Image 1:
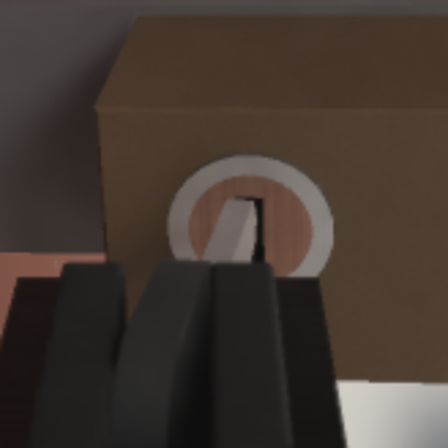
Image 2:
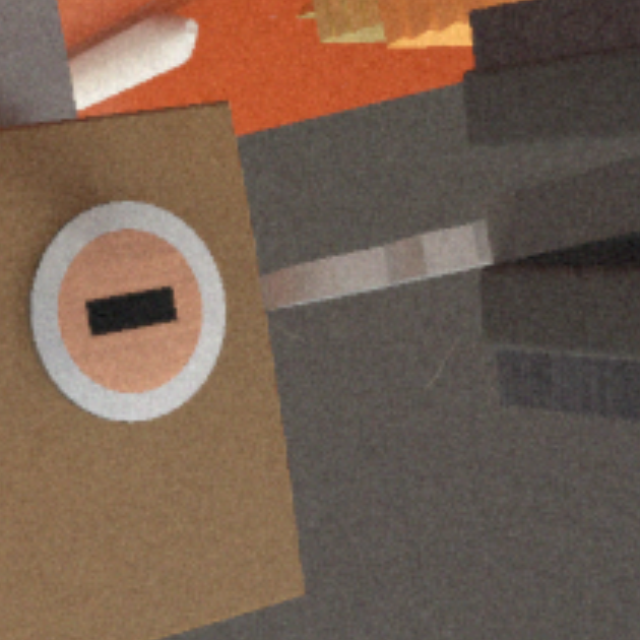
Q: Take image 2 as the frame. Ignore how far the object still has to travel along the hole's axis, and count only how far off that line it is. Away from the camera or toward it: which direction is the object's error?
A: Away from the camera.
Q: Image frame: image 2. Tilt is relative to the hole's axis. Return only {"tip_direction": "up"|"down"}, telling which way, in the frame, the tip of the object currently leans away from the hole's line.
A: {"tip_direction": "down"}
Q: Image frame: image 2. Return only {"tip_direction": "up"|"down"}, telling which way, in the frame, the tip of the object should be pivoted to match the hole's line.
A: {"tip_direction": "up"}
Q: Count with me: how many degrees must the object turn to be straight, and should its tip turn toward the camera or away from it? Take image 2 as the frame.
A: 6 degrees, away from the camera.
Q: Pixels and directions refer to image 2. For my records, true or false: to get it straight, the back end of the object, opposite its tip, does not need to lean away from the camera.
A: True
